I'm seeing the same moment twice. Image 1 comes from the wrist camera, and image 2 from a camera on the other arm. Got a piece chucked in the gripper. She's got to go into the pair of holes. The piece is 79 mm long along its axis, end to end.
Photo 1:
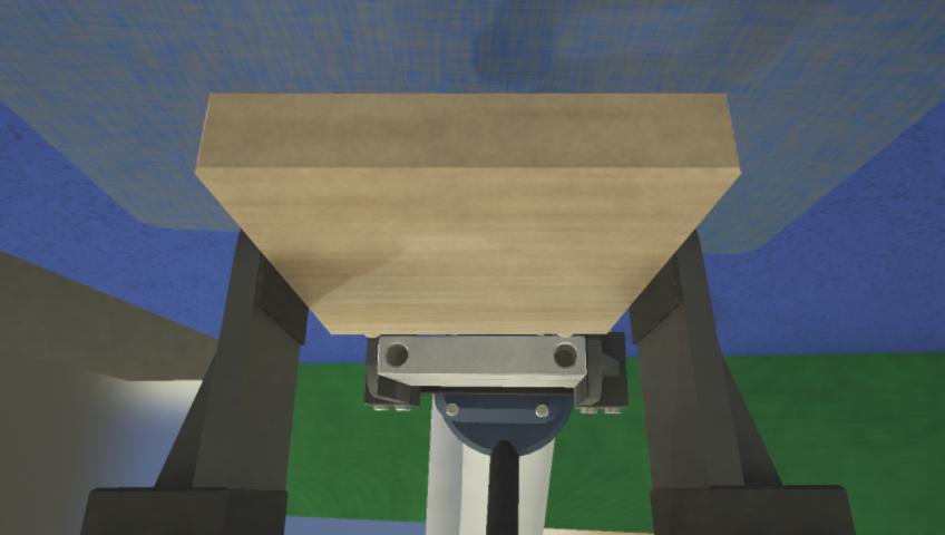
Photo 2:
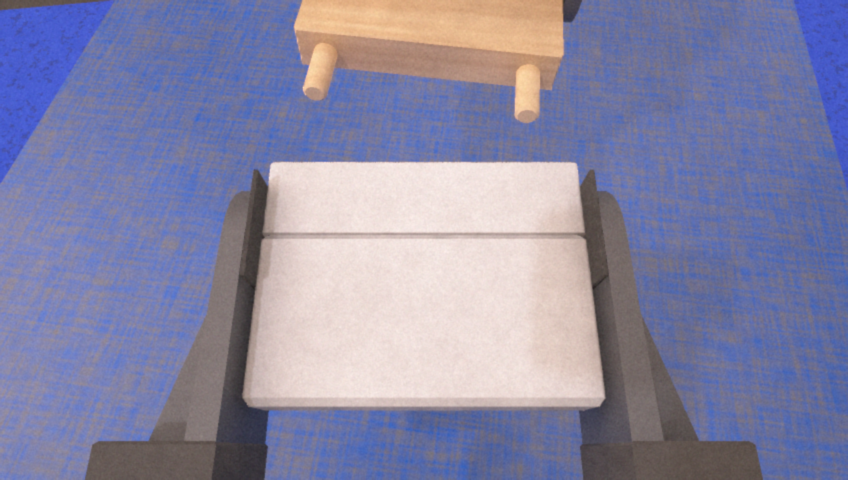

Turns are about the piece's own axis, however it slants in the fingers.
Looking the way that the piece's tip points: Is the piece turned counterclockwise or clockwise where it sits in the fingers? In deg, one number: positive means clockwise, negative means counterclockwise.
0
